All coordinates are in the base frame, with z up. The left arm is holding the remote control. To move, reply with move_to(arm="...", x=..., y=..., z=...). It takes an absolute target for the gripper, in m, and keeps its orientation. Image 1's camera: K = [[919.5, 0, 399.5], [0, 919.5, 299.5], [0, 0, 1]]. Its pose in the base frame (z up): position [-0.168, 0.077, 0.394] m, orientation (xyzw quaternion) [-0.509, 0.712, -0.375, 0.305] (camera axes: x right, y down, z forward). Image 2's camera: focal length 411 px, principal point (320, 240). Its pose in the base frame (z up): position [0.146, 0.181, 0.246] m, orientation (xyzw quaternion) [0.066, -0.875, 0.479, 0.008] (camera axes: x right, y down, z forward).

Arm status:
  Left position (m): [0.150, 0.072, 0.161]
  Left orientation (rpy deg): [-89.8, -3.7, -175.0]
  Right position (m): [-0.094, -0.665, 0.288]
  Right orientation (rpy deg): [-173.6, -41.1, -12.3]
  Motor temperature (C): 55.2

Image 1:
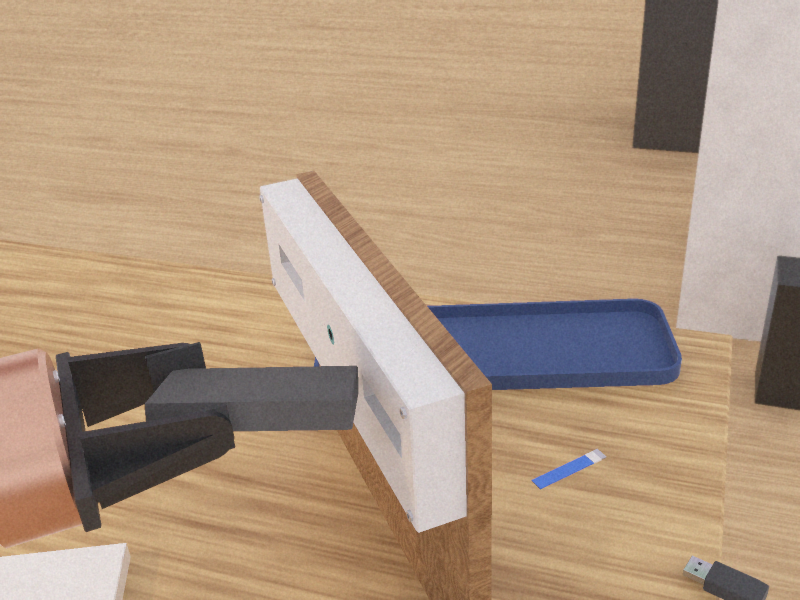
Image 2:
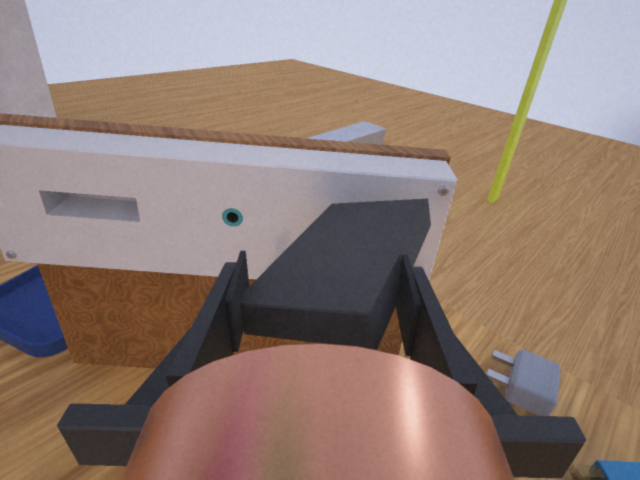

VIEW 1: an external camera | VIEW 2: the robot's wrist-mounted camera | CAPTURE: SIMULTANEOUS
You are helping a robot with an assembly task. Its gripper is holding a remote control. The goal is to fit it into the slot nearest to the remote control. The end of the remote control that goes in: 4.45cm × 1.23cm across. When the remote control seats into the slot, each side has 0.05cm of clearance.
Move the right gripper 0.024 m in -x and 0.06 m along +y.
move_to(arm="right", x=-0.118, y=-0.605, z=0.288)
